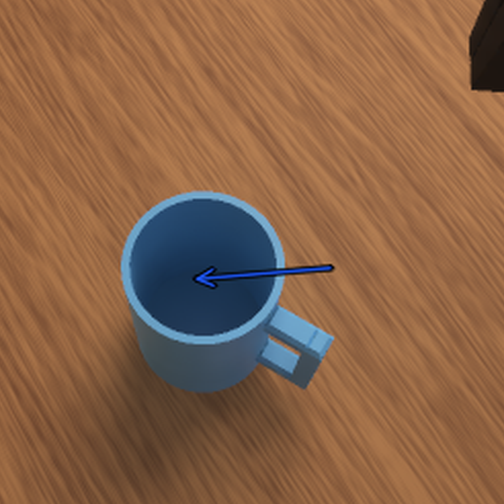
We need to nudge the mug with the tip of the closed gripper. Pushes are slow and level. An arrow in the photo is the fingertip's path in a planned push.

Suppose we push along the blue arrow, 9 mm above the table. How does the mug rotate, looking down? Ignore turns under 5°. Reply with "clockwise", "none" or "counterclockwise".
counterclockwise
